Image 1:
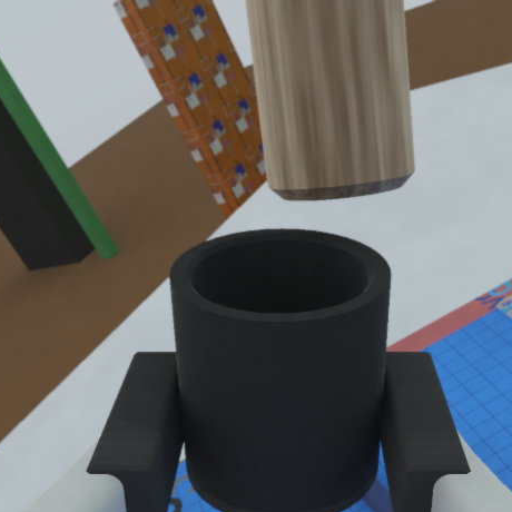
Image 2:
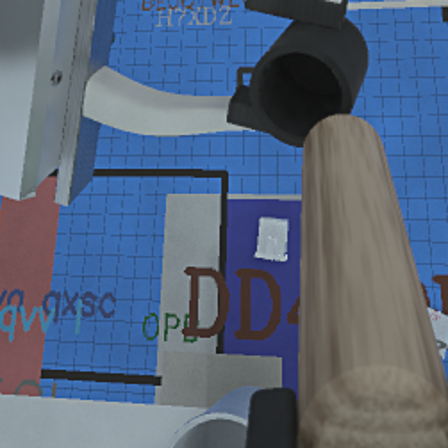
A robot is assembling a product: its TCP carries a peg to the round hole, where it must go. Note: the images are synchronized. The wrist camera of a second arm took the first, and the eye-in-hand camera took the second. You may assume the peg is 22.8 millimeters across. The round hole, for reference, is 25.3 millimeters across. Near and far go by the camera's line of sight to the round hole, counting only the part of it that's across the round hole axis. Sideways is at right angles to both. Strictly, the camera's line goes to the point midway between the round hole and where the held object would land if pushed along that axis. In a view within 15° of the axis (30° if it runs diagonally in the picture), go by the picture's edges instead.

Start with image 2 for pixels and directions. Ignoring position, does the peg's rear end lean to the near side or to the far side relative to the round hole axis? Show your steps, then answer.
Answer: Leading end at [343, 152]
50 mm back along its center line: [357, 267]
If it were straight, that would be at [296, 279]
The difference has a component of 36.9 px to the near side
At about 4.47 px/mm, that's 36.9 / 4.47 = 8.3 mm
Its rear end leans asin(8.3 / 50) = 10° that way, so its leading end points to the far side
So: Near side
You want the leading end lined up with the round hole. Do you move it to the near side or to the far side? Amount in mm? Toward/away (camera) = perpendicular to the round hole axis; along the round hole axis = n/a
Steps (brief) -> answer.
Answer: Image 2: leading end at [343, 152], round hole at [299, 96]
Image 1: leading end at [342, 191], round hole at [280, 269]
Let g be the gap along the axis, d the offset away from image 2's camera, and s the offset to the right in image 2
s ≈ 17.8 mm
In image 2 it looks 5.8 mm out along the axis: 0.47 g + 0.88 d - 0.08 s = 5.8
In image 1 it looks 12.0 mm out along the axis: 0.91 g - 0.11 d + 0.4 s = 12.0
Solving: g = 6.0 mm, d = 5.0 mm
So: Near side, 5.0 mm
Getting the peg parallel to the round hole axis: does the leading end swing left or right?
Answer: Right
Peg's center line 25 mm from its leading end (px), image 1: [325, 19]
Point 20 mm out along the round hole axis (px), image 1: [279, 127]
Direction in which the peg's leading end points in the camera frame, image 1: [0.11, 0.95, 0.28]
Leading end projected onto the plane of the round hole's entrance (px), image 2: [346, 141]
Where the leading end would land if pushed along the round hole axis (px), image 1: [341, 227]
